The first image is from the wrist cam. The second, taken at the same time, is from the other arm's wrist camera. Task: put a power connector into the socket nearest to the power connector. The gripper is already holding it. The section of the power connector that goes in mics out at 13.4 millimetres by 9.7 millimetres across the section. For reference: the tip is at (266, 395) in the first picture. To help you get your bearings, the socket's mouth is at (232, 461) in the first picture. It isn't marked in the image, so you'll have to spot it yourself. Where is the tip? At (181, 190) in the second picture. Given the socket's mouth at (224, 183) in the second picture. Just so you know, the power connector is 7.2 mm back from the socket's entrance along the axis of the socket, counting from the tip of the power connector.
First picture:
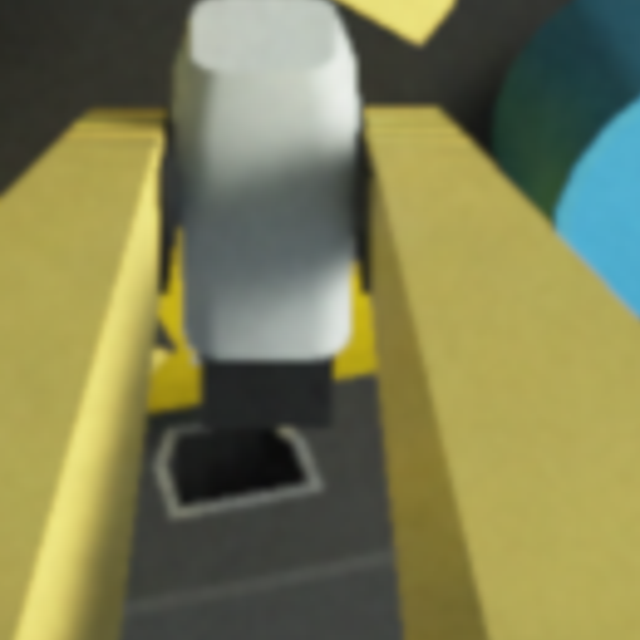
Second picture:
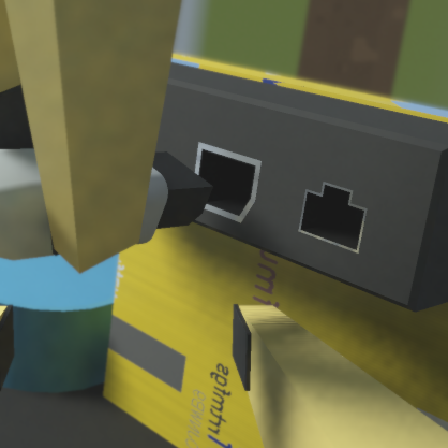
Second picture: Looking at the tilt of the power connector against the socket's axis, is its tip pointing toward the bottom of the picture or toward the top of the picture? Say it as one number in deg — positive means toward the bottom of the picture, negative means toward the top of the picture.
1

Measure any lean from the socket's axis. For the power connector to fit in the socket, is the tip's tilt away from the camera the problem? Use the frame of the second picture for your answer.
Yes

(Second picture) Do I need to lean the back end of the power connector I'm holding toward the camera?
No.

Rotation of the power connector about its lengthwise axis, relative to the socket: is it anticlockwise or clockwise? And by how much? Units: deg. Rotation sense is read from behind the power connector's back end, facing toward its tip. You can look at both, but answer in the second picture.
clockwise, 15°

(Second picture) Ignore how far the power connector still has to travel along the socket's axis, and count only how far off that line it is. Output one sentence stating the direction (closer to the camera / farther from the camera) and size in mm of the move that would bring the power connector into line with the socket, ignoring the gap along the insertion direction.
Move it 4.5 mm closer to the camera.

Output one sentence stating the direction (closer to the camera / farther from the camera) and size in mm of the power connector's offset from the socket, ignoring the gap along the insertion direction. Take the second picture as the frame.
The power connector is 4.5 mm farther from the camera.

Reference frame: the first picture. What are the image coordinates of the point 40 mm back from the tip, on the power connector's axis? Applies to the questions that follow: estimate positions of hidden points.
(264, 100)

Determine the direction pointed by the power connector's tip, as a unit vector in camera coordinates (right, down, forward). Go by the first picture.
[0.00, 0.82, 0.57]

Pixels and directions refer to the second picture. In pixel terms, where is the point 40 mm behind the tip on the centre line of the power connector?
(9, 204)

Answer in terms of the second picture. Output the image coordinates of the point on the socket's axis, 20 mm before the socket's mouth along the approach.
(147, 191)

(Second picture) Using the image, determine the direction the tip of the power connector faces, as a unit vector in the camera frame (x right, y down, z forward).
[0.73, -0.09, 0.67]

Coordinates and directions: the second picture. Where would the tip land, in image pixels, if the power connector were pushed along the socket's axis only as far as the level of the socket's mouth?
(208, 187)

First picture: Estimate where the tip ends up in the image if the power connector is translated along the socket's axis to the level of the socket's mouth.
(265, 441)
